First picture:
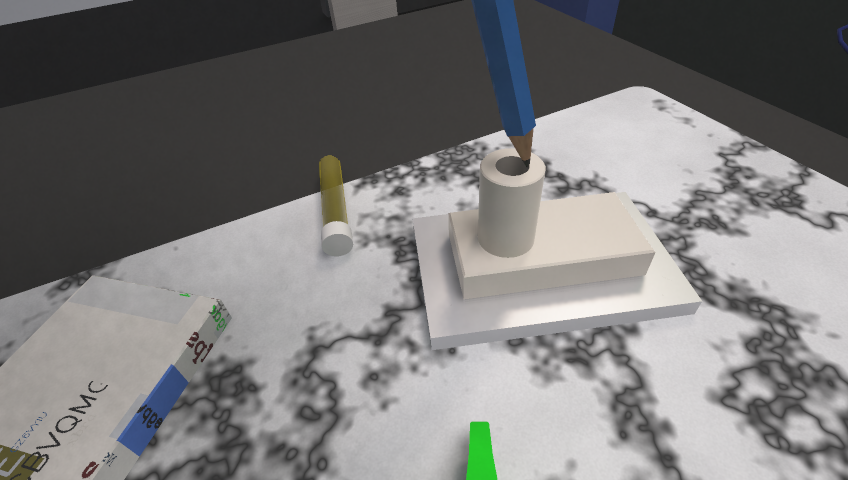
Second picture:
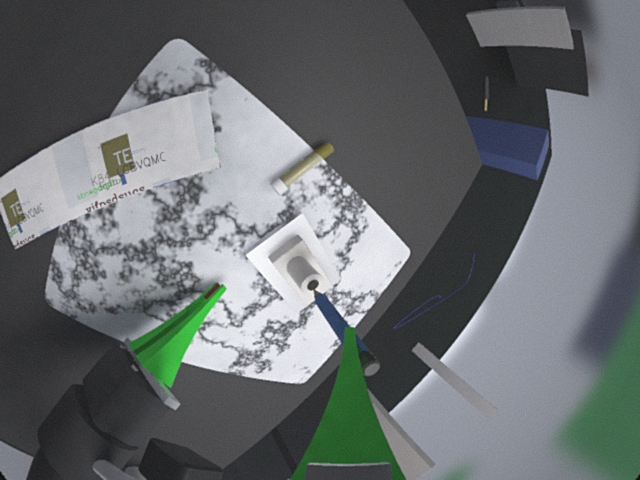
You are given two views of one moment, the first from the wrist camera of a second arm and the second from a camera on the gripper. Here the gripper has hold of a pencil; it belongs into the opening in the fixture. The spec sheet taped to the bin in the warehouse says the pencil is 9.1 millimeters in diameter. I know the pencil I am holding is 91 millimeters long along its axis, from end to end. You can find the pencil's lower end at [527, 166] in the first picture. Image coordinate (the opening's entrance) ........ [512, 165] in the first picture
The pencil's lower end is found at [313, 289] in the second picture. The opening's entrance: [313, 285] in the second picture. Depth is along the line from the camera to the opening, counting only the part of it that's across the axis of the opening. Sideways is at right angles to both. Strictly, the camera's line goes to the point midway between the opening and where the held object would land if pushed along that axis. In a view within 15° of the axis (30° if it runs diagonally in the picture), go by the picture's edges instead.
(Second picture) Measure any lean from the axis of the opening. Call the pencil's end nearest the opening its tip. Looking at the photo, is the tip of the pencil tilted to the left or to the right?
To the right.
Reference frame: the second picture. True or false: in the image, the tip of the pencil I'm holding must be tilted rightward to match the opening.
False
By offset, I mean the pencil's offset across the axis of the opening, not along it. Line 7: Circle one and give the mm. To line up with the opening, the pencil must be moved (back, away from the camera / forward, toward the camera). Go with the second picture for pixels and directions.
Forward, toward the camera, 4.1 mm
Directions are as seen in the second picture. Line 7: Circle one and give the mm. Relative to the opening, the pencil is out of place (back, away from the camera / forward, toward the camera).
Back, away from the camera, 4.1 mm
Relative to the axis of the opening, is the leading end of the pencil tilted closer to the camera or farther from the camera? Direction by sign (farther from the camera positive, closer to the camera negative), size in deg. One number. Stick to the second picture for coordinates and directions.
16
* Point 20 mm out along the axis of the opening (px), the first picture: [518, 102]
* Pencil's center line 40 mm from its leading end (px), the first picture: [500, 38]
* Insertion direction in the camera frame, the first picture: [0.06, 0.71, 0.70]
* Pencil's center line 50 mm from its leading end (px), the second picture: [338, 324]
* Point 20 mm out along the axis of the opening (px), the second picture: [326, 300]
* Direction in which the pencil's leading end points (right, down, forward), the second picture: [-0.30, -0.20, 0.93]
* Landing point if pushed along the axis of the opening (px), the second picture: [313, 289]
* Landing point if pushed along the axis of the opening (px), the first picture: [527, 167]
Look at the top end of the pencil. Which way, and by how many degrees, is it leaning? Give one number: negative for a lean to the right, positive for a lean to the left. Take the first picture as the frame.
+14°
